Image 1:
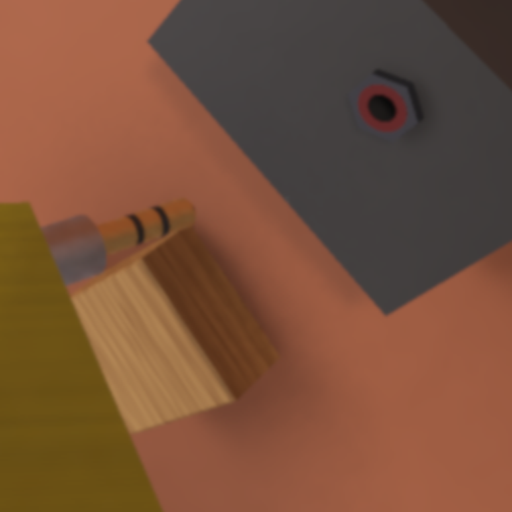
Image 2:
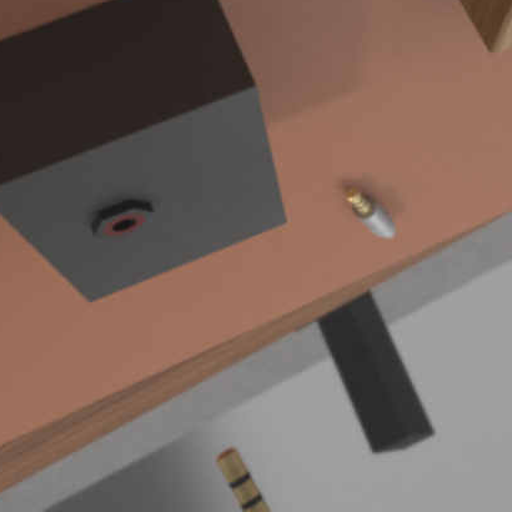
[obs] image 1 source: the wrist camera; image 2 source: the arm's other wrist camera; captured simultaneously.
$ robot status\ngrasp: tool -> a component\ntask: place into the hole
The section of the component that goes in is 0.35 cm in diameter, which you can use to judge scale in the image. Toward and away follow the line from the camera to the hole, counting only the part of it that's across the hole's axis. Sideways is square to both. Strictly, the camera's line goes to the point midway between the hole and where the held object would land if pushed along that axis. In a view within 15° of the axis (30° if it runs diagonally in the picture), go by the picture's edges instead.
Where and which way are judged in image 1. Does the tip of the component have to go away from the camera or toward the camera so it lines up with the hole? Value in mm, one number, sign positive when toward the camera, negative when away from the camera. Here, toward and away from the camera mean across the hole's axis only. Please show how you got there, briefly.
Image 1: tip at [189, 211], hole at [382, 108]
Image 2: tip at [224, 451], hole at [124, 224]
Let g be the gap along the axis, d the offset away from image 1's camera, and s the offset downward in image 1
s ≈ -4.2 mm
In image 1 it looks 24.2 mm out along the axis: 0.57 g + 0.82 d + 0.02 s = 24.2
In image 2 it looks 37.1 mm out along the axis: 0.92 g - 0.02 d - 0.4 s = 37.1
Solving: g = 38.6 mm, d = 2.8 mm
Answer: 2.8
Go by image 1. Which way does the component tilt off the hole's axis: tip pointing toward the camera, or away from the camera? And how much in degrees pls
9° toward
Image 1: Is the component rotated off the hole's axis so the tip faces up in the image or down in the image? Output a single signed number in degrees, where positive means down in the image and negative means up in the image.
15
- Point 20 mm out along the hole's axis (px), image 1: [308, 165]
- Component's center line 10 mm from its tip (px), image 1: [119, 234]
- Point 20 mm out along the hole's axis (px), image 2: [163, 337]
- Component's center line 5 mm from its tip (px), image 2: [240, 481]
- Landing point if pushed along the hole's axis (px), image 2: [144, 227]
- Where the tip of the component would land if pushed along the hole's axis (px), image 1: [349, 94]
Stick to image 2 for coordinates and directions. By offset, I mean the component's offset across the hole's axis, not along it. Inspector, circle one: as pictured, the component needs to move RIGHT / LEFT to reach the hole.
Left
